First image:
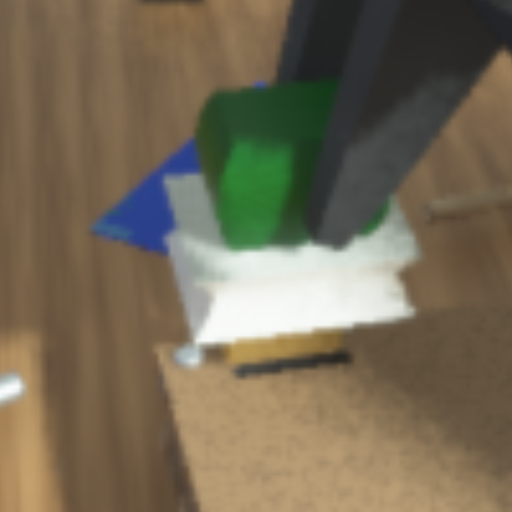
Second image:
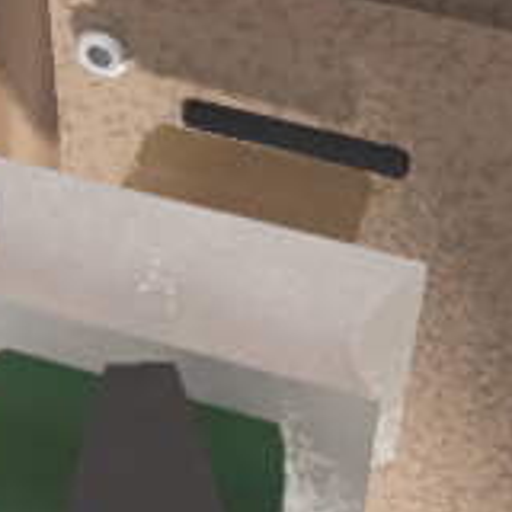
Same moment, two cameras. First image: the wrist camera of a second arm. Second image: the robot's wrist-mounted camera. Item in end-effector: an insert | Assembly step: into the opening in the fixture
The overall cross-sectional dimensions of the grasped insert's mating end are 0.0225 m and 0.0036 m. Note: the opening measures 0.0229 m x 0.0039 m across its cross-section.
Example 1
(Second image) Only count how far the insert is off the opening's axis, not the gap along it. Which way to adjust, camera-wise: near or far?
Near.
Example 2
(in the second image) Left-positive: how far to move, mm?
-1.9 mm
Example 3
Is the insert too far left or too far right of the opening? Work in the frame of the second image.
left
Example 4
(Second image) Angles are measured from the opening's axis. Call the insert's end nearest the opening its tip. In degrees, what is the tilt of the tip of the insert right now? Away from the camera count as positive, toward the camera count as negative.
-5°
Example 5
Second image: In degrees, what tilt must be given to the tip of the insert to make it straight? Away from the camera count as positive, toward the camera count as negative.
+5°
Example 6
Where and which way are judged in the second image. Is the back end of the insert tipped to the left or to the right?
right
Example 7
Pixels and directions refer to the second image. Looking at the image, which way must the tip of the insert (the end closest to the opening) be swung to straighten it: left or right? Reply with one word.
right
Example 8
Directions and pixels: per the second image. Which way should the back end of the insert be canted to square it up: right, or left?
It should be canted left.
